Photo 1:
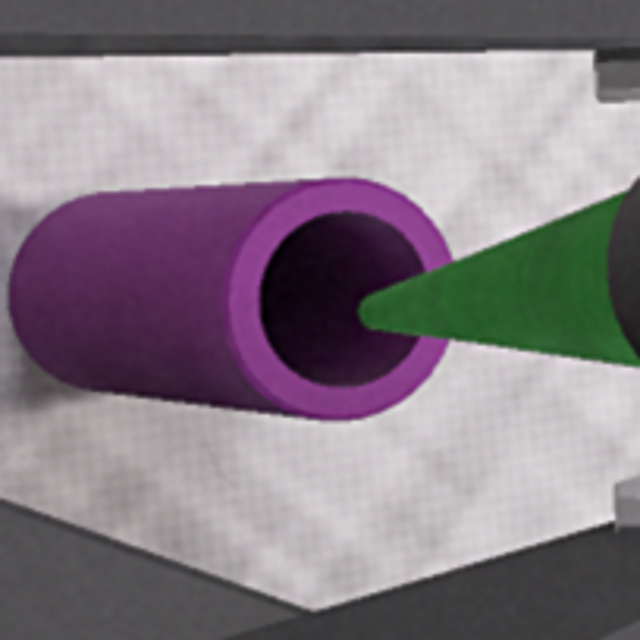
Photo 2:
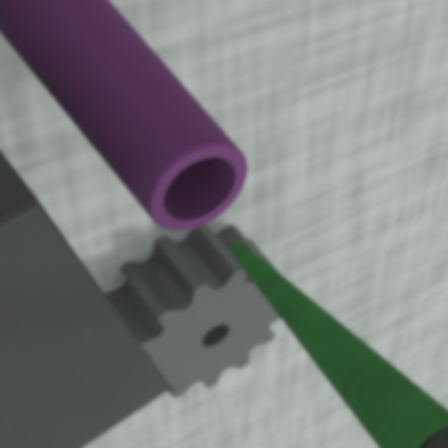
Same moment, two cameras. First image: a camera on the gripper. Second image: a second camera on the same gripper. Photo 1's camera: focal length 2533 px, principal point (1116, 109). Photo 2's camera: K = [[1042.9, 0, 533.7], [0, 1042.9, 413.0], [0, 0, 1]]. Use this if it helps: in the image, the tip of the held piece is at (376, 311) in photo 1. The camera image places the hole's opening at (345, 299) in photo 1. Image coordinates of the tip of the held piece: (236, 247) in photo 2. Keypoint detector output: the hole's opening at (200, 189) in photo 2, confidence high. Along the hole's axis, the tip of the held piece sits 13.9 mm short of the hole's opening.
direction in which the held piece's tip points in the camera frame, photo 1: [-0.62, 0.11, 0.77]
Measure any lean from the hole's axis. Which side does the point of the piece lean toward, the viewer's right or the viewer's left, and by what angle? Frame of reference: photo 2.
The viewer's left, 4°
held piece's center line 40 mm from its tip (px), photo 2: (418, 435)
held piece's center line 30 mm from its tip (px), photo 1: (594, 284)
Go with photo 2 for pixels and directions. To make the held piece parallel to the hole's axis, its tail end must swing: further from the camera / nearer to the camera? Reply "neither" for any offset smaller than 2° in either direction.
neither
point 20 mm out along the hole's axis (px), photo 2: (276, 280)
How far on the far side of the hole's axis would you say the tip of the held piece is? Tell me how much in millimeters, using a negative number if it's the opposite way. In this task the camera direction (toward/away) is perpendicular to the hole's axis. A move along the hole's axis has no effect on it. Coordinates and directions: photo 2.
-3.4
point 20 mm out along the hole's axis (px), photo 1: (472, 303)
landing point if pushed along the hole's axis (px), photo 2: (183, 184)
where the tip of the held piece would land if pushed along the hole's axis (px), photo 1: (293, 308)
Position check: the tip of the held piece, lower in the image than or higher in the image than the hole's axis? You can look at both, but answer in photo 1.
lower
